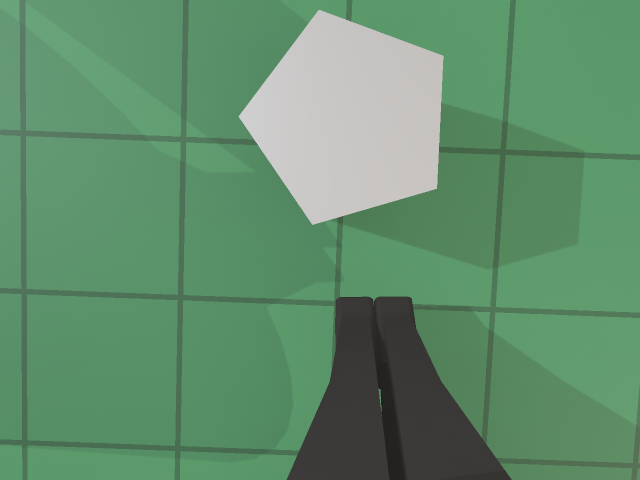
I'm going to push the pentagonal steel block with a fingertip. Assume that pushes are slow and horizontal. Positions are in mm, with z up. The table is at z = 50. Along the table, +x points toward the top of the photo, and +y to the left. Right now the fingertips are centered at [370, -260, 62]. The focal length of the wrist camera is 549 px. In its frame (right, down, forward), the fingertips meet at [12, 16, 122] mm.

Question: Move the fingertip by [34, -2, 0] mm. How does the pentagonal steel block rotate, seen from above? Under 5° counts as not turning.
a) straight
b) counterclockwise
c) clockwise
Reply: b

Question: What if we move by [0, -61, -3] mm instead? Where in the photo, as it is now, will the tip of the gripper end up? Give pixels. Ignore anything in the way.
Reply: [639, 309]

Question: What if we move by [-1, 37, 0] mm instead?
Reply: [205, 316]

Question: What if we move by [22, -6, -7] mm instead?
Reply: [393, 211]

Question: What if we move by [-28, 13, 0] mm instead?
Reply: [312, 432]

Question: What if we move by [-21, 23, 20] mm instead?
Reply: [260, 447]
